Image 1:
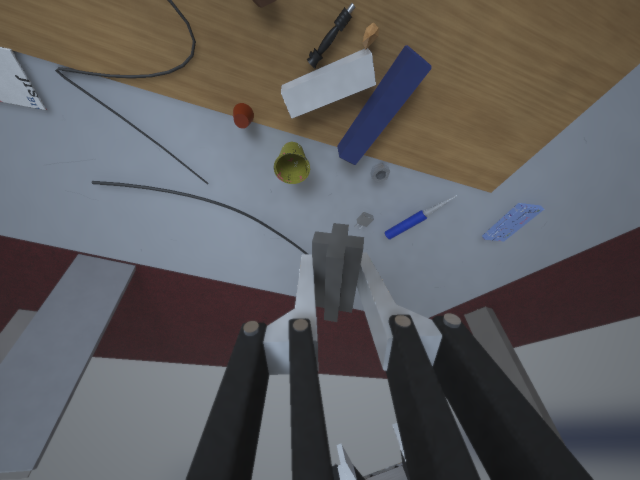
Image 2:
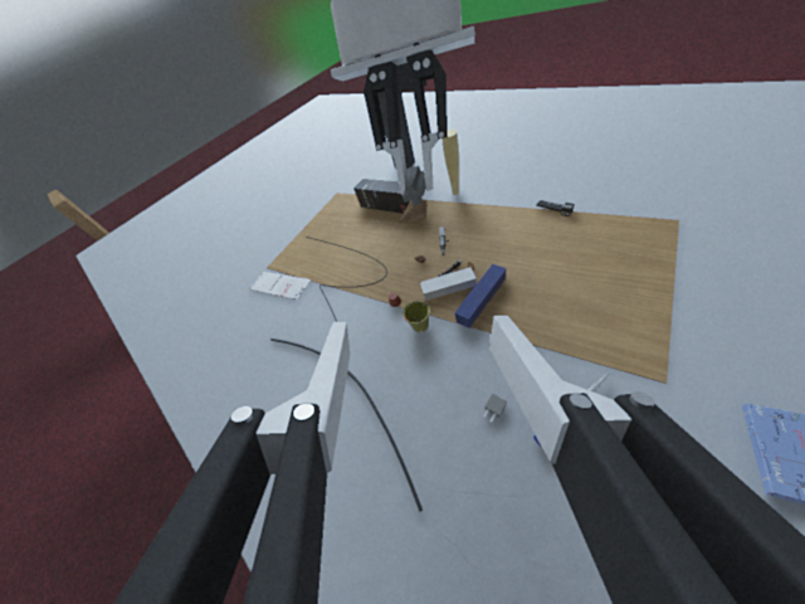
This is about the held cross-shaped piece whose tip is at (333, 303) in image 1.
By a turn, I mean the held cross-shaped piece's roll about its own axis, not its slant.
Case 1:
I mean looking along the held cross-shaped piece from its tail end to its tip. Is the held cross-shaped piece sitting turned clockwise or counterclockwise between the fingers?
clockwise
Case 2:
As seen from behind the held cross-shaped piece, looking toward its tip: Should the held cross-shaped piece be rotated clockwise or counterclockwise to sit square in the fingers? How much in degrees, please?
counterclockwise, 14°
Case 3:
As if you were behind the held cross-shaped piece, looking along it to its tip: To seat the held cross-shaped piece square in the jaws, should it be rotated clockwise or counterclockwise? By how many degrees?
counterclockwise, 14°
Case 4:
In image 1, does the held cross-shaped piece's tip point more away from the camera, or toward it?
away
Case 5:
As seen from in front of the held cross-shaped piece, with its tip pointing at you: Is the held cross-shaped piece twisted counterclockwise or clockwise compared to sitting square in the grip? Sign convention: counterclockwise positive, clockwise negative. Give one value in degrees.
14
